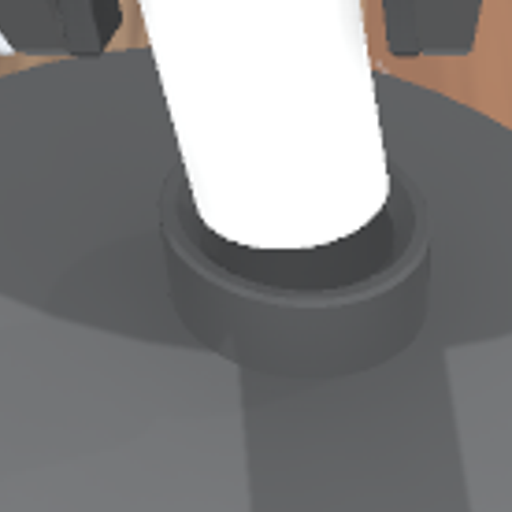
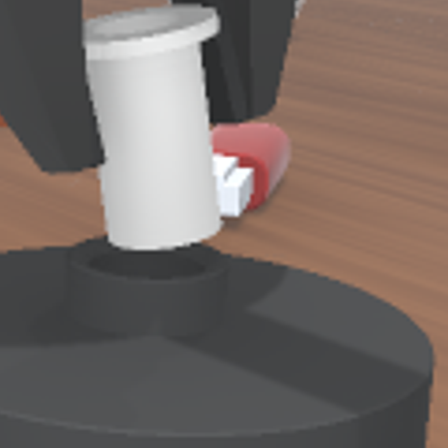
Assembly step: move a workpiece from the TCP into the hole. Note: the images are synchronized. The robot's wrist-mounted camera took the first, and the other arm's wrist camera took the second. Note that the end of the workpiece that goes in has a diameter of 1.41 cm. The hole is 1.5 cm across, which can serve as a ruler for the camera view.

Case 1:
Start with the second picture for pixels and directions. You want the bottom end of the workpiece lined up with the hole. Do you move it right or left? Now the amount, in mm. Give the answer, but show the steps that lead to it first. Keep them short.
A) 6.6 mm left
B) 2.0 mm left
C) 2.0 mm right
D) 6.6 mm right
Lower end at (164, 230), hole at (146, 255)
Gap along the axis ≈ 4.2 mm
Pushed straight in, it lands at (162, 262)
Its miss has a component of 16.2 px right
Scale that way ≈ 7.97 px/mm
Offset = 16.2 / 7.97 = 2.0 mm
So: B
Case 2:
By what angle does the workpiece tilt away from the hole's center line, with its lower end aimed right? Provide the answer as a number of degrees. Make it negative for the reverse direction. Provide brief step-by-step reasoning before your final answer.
Lower end at (164, 230)
20 mm back along its center line: (143, 76)
If it were straight, that would be at (172, 73)
The difference has a component of 28.7 px left
At about 8.29 px/mm, that's 28.7 / 8.29 = 3.5 mm
Its upper end leans asin(3.5 / 20) = 10° that way, so its lower end points right
So: 10
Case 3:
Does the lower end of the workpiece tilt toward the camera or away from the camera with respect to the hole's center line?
Away
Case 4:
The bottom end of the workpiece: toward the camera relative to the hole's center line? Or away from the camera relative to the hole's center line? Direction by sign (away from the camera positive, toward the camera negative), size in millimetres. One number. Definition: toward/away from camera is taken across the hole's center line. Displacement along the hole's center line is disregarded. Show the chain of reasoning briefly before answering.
The second picture: lower end at (164, 230), hole at (146, 255)
The first picture: lower end at (292, 190), hole at (297, 208)
Let g be the gap along the axis, d the offset away from the second picture's camera, and s the offset to the right in the second picture
s ≈ 2.0 mm
In the second picture it looks 3.2 mm out along the axis: 0.96 g + 0.29 d = 3.2
In the first picture it looks -0.3 mm across the axis (right is positive): 0.67 d + 0.74 s = -0.3
Solving: g = 4.1 mm, d = -2.7 mm
So: -2.7
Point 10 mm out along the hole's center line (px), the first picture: (292, 87)
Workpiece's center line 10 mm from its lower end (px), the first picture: (262, 53)
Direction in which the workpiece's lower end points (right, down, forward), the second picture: [0.18, 0.94, 0.28]
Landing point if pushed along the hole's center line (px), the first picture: (294, 238)
